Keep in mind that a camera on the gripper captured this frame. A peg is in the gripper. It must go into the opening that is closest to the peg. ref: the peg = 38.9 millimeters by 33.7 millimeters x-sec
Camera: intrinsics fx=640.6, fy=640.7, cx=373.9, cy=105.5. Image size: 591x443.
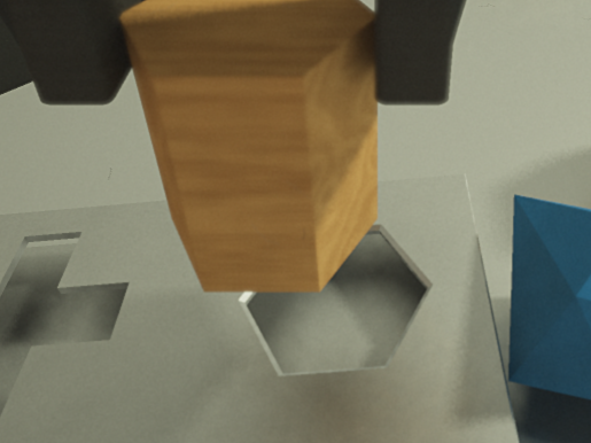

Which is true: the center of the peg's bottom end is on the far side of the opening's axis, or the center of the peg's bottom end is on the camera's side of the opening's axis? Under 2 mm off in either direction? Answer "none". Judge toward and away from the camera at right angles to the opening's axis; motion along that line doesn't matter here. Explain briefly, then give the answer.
Bottom at (274, 218), opening at (335, 292)
Gap along the axis ≈ 28.4 mm
Pushed straight in, it lands at (299, 308)
Its miss has a component of 5.5 px towards the camera
Scale that way ≈ 3.8 px/mm
Offset = 5.5 / 3.8 = 1.4 mm
=> none
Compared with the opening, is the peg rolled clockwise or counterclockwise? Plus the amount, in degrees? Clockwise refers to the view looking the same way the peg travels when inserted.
1 deg clockwise
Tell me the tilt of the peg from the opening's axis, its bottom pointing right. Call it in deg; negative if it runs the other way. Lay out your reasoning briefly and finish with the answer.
Bottom at (274, 218)
30 mm back along its center line: (257, 87)
If it were straight, that would be at (238, 91)
The difference has a component of 19.2 px right
At about 6.31 px/mm, that's 19.2 / 6.31 = 3.0 mm
Its rear end leans asin(3.0 / 30) = 6° that way, so its bottom points left
=> -6
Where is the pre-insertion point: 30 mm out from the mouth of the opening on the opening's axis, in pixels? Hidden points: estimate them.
(314, 196)
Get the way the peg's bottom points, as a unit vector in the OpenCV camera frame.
[0.00, 0.81, 0.59]
